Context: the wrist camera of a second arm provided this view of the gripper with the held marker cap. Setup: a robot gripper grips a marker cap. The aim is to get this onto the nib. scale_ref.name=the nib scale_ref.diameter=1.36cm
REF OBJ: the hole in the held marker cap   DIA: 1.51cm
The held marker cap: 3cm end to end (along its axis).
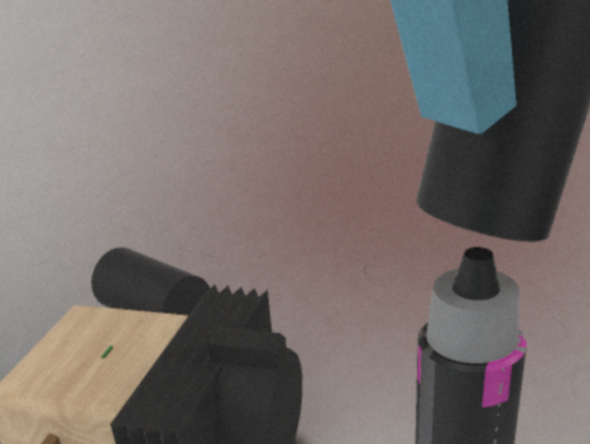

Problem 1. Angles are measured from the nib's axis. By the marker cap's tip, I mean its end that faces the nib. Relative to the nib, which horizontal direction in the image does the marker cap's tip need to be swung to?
Right
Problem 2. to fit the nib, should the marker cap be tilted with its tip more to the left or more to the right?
right
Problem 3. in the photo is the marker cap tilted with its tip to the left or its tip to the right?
left
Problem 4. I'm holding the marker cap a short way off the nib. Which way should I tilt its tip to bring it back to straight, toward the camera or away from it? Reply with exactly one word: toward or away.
away
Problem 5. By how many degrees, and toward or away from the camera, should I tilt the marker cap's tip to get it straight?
14 degrees, away from the camera.
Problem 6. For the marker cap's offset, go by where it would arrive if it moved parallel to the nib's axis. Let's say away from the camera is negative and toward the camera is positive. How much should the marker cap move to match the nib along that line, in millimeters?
+1.8 mm
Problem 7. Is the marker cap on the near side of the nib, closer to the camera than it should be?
No
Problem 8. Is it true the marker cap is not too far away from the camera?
No
